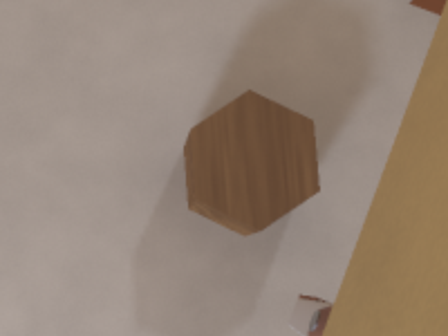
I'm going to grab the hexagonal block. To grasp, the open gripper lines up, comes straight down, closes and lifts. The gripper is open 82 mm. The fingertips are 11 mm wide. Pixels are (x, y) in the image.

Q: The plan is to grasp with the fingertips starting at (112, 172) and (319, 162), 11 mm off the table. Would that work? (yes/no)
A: yes
